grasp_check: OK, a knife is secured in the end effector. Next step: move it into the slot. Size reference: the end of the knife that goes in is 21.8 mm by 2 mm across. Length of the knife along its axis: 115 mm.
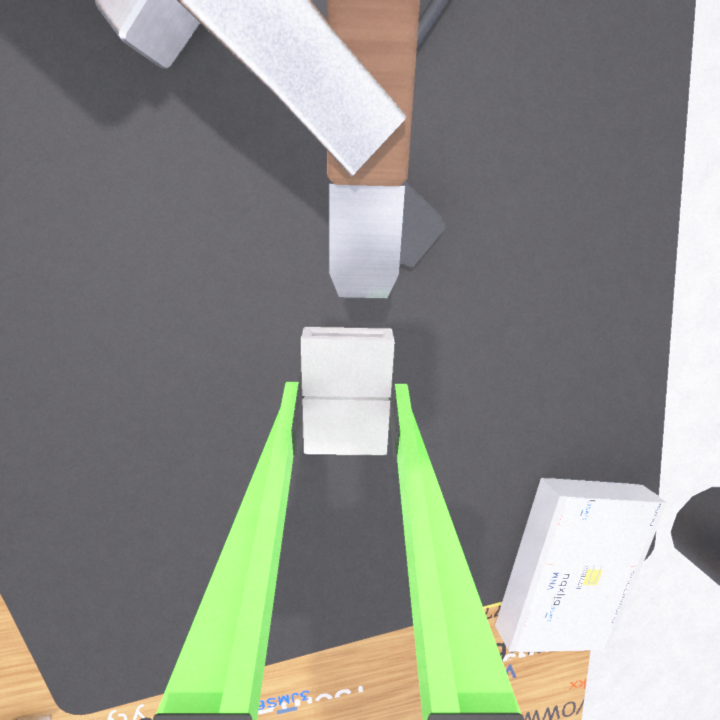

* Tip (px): (363, 297)
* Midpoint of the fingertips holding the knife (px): (378, 146)
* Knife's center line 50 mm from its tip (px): (369, 123)
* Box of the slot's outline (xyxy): [312, 330, 383, 336]
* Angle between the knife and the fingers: 47°
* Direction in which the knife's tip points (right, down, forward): [-0.03, 0.90, 0.44]
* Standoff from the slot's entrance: 12.8 mm
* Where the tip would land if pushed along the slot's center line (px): (361, 333)
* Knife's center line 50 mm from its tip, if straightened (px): (369, 123)
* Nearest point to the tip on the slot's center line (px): (348, 296)
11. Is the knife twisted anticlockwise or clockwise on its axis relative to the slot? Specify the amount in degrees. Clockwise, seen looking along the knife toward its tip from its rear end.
0°
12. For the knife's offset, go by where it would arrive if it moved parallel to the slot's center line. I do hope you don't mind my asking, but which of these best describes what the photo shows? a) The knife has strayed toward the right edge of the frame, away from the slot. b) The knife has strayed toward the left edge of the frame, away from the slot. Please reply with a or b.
a
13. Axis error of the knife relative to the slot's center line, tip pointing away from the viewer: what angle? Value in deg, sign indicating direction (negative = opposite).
0
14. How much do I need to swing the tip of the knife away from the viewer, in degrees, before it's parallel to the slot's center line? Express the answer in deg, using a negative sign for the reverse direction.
0
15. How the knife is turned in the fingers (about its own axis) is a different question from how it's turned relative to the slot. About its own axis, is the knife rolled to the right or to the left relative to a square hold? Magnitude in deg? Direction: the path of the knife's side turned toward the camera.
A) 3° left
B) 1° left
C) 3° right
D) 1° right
C
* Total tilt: 0°
